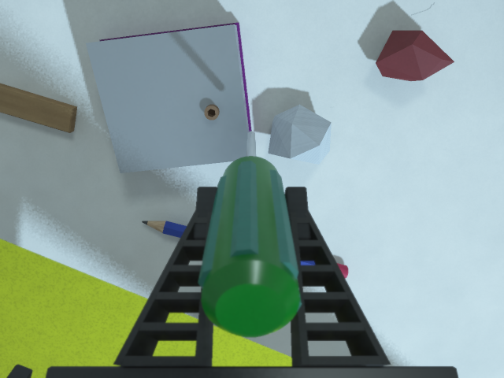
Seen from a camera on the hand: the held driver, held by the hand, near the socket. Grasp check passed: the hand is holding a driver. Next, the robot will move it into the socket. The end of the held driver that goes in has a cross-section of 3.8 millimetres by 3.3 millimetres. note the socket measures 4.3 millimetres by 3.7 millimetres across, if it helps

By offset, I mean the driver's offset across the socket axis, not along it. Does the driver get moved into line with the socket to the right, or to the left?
left
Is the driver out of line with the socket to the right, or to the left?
right
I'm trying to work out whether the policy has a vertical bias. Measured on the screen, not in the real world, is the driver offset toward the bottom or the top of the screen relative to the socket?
Bottom
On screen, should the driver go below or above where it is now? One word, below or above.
above
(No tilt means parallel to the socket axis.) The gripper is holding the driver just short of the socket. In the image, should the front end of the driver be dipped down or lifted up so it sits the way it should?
down
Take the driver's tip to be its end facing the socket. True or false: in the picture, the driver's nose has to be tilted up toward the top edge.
False
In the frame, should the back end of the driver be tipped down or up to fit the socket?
up
